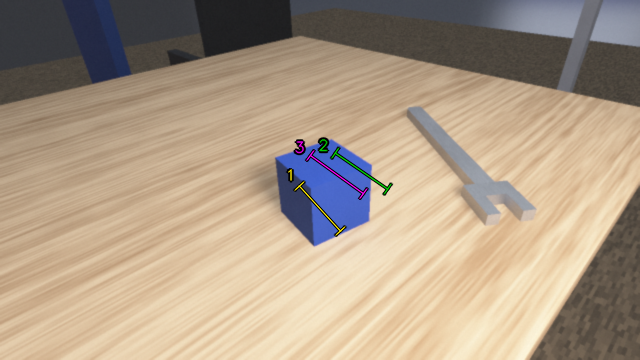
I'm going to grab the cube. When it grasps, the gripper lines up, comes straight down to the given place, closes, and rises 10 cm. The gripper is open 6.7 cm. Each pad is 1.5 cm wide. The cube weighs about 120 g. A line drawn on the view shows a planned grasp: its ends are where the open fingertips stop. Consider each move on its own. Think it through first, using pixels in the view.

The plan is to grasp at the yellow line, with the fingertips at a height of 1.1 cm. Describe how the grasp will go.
Open fingertips: (299, 186) and (340, 231)
Way in: clear.
The fingers overlap it by 3.9 cm from their tips.
Width at the pads: 5.1 cm
Once gripped, the pads press on it about 5° from head-on.
Weight: about 120 g
Center of mass: (323, 190), 0.5 cm horizontally from the middle of where it's gripped
The pads can hold that.
Answer: It's held firmly, and lifts cleanly.

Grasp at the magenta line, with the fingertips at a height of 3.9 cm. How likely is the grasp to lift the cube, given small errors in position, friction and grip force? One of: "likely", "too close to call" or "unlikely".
Open fingertips: (310, 155) and (363, 193)
Way in: clear.
The fingers overlap it by 1.2 cm from their tips.
Width at the pads: 5.0 cm
Once gripped, the pads press on it head-on.
Weight: about 120 g
Center of mass: (323, 190), 0.8 cm horizontally from the middle of where it's gripped
The pads can hold that.
Answer: likely
